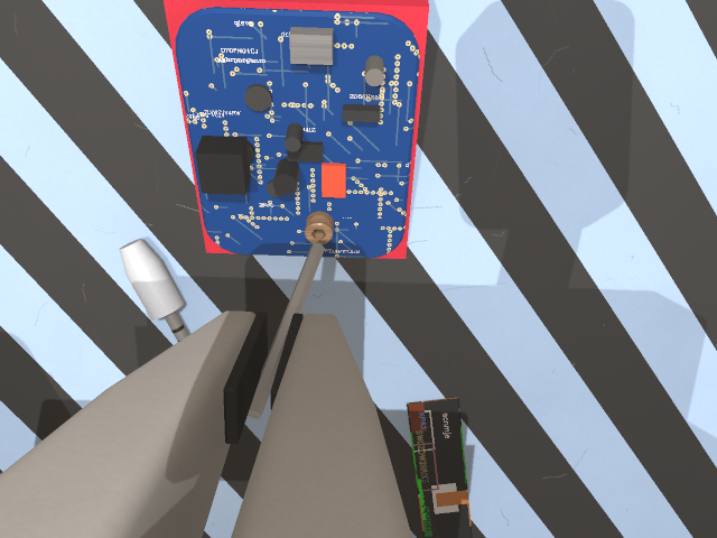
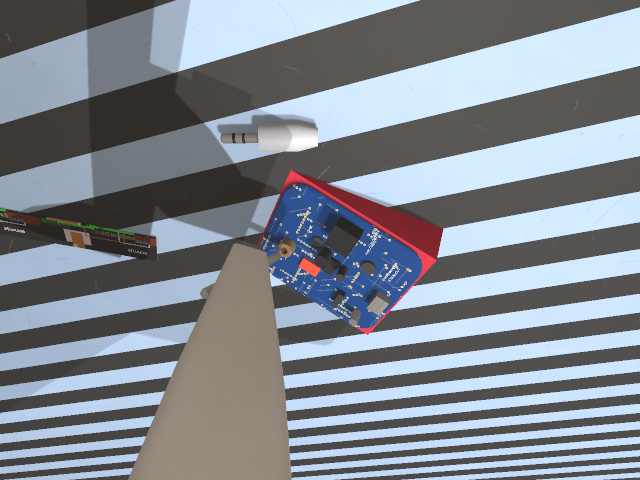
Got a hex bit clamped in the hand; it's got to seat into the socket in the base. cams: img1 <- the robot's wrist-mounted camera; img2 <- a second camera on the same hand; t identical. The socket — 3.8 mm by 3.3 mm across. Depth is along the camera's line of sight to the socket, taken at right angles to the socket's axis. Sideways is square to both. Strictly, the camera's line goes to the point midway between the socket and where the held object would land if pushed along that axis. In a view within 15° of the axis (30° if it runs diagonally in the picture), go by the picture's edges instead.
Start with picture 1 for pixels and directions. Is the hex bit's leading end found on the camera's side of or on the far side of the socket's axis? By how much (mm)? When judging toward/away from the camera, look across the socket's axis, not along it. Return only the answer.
far side, 0.4 mm

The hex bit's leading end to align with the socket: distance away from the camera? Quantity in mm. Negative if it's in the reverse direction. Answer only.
-0.4

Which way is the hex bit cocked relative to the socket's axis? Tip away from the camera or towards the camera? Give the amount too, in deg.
towards, 12°
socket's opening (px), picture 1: (318, 235)
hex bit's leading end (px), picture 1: (318, 246)
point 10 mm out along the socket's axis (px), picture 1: (315, 260)
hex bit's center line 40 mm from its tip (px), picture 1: (264, 386)
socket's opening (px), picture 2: (283, 250)
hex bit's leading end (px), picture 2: (278, 255)
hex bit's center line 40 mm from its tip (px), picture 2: (218, 287)
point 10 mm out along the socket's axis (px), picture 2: (273, 263)
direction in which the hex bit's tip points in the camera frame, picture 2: [0.39, -0.23, 0.89]
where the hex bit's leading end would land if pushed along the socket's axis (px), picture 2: (282, 250)
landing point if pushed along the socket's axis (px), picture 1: (319, 236)

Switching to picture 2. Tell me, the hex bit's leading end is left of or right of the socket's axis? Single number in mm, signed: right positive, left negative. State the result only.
-0.4
